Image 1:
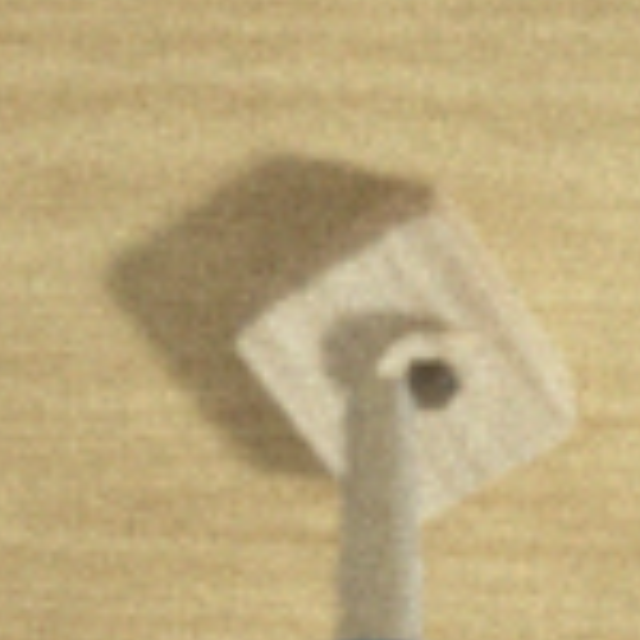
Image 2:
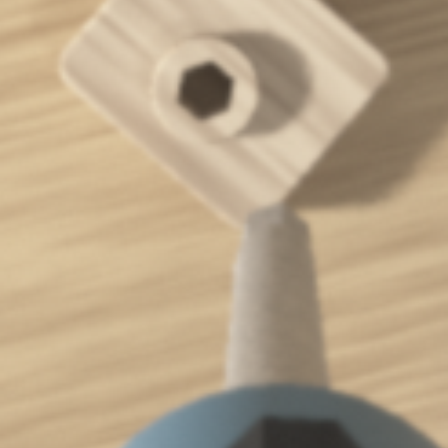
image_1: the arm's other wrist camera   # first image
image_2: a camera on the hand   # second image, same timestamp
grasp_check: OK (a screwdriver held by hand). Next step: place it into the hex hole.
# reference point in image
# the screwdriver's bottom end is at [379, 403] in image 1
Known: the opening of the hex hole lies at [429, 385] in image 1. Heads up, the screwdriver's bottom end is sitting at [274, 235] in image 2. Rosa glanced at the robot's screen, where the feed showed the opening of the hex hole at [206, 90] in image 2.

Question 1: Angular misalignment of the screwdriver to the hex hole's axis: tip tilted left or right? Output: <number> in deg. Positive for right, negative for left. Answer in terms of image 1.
-3
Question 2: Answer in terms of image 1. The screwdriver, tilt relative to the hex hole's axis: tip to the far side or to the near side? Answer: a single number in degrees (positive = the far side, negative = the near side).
2
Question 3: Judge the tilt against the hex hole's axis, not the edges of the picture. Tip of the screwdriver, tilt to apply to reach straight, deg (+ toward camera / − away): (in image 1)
2°
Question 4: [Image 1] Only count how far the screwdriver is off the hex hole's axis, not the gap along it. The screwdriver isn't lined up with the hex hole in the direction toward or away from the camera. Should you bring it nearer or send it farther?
Farther
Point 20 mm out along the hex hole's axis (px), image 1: [424, 457]
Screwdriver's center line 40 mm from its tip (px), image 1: [378, 583]
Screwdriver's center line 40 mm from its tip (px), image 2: [277, 382]
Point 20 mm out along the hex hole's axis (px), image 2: [203, 111]
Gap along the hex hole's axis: 32.9 mm
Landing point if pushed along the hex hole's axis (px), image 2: [264, 177]
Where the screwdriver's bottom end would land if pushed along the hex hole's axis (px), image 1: [392, 286]
